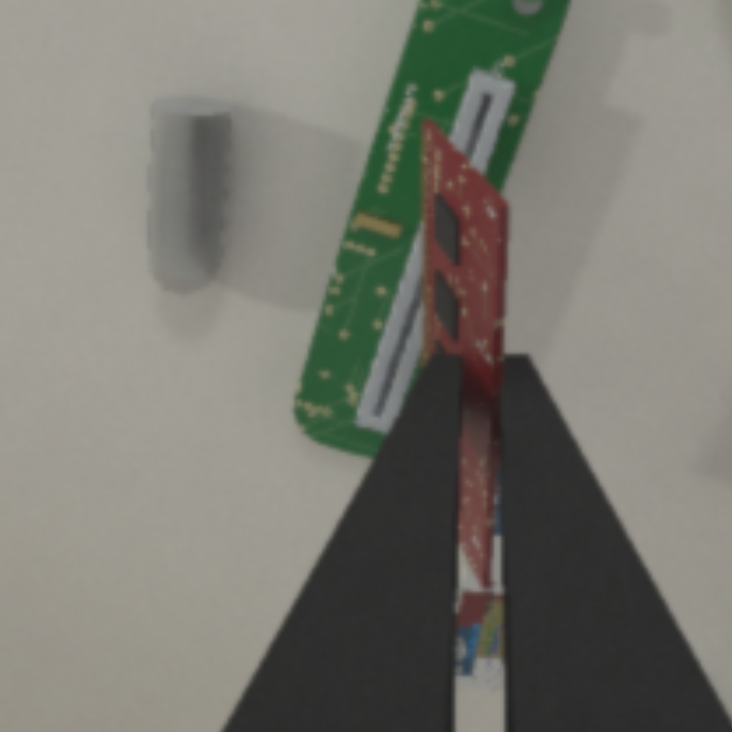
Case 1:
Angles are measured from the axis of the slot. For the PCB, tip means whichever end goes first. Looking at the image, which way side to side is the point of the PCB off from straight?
Left

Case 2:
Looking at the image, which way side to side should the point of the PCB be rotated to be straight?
Right

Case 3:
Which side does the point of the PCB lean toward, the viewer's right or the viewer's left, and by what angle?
The viewer's left, 20°

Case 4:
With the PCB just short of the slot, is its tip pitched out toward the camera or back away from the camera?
Out toward the camera

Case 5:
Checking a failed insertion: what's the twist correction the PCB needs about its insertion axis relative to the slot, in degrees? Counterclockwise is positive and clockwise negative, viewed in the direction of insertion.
-19°
